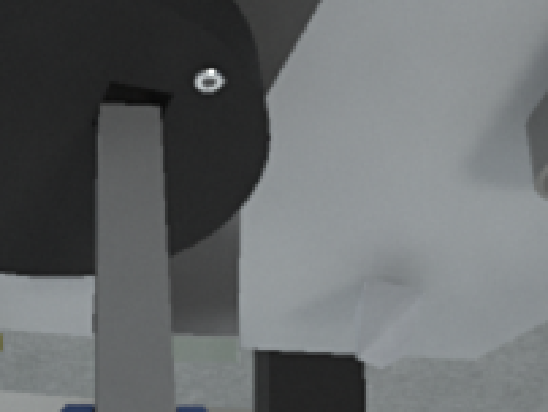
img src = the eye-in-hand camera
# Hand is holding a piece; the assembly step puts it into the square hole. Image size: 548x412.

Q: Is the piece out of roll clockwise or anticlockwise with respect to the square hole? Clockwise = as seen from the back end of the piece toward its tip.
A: anticlockwise
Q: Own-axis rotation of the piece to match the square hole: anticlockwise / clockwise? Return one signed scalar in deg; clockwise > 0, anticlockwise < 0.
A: 12
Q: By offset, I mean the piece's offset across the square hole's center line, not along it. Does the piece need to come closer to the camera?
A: Yes.
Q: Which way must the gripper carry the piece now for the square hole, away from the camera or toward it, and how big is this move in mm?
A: Toward the camera, 4.0 mm.
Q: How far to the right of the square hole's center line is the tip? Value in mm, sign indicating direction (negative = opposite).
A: -1.0
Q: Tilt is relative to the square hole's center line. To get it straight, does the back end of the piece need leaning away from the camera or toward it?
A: Away from the camera
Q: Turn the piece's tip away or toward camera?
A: toward
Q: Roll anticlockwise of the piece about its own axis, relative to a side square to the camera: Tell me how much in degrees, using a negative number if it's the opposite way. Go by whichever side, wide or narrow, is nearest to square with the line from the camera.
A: -5
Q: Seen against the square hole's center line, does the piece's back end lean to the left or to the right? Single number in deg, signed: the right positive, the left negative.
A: -1
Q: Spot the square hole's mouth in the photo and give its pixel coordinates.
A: (132, 109)
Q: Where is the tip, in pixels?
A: (128, 124)
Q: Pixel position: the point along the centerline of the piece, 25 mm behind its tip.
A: (129, 210)
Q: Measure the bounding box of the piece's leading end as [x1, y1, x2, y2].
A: [100, 104, 156, 144]
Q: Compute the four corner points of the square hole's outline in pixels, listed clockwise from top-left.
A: (109, 81), (173, 93), (153, 136), (92, 125)
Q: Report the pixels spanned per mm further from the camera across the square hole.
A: 3.2
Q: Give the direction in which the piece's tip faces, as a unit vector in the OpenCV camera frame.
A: [-0.04, -0.72, 0.70]
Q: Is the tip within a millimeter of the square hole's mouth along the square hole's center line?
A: yes
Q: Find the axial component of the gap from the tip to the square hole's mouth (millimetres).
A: 0.6
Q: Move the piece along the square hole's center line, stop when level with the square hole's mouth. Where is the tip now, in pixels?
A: (128, 122)
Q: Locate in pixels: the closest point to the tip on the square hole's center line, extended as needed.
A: (132, 111)
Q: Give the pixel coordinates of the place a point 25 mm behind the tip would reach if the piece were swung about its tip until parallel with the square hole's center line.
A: (131, 216)
